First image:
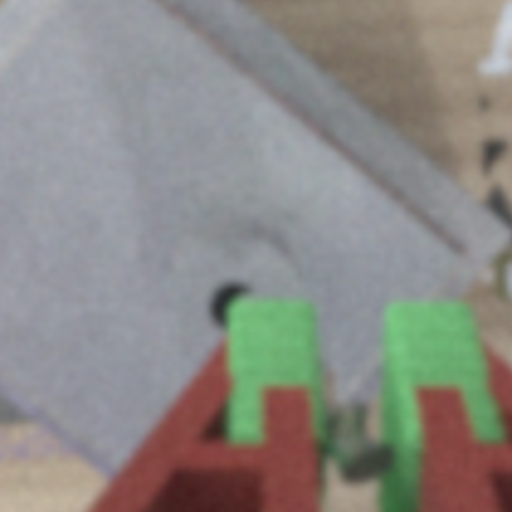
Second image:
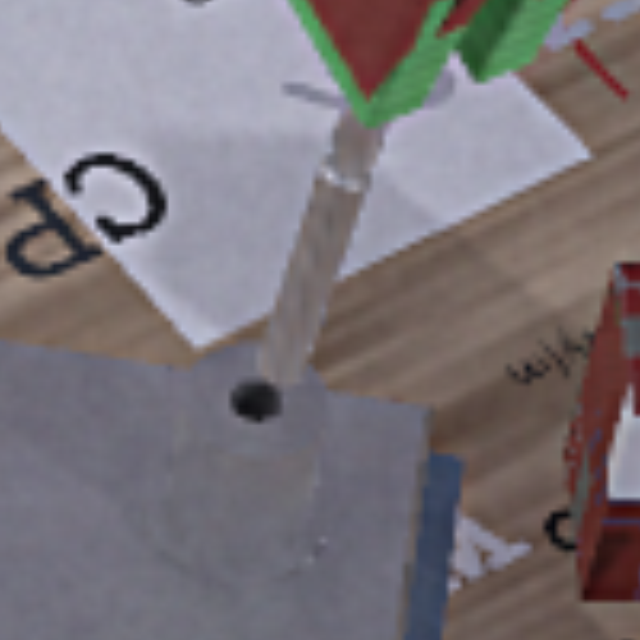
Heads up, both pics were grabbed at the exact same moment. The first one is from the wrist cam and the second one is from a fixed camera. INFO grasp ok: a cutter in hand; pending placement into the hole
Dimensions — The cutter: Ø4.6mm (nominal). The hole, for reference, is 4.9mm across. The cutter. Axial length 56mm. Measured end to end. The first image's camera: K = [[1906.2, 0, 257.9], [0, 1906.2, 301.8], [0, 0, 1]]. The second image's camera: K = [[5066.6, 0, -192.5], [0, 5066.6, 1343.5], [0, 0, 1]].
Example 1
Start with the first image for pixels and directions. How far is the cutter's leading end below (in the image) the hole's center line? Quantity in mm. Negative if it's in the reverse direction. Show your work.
Leading end at [255, 314], hole at [234, 307]
Gap along the axis ≈ 3.0 mm
Pushed straight in, it lands at [254, 309]
Its miss has a component of 1.6 px toward the bottom of the picture
Scale that way ≈ 10.32 px/mm
Offset = 1.6 / 10.32 = 0.2 mm
Answer: 0.2
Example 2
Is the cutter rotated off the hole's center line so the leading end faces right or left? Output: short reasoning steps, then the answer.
Leading end at [255, 314]
50 mm back along its center line: [356, 444]
If it were straight, that would be at [260, 443]
The difference has a component of 95.7 px right
At about 14.67 px/mm, that's 95.7 / 14.67 = 6.5 mm
Its rear end leans asin(6.5 / 50) = 7° that way, so its leading end points left
Answer: Left
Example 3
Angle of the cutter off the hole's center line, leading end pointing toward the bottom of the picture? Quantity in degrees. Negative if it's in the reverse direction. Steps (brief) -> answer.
Leading end at [255, 314]
50 mm back along its center line: [356, 444]
If it were straight, that would be at [260, 443]
The difference has a component of 2.5 px toward the bottom of the picture
At about 14.28 px/mm, that's 2.5 / 14.28 = 0.2 mm
Its rear end leans asin(0.2 / 50) = 0° that way
Answer: 0
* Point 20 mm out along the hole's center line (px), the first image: [234, 347]
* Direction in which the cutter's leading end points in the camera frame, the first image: [-0.14, -0.17, 0.98]
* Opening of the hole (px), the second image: [256, 400]
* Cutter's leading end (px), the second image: [279, 371]
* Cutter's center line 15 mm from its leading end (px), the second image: [319, 250]
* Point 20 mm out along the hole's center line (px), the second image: [284, 248]
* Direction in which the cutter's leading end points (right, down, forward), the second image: [-0.16, 0.55, 0.82]
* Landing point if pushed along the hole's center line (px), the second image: [274, 393]
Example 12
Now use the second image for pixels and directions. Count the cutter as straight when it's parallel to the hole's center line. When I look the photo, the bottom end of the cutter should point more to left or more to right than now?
right
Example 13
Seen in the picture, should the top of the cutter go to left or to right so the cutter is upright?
left
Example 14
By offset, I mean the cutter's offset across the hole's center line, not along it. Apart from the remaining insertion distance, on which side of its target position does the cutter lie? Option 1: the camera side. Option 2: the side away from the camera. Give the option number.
2
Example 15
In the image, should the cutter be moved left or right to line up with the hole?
Left
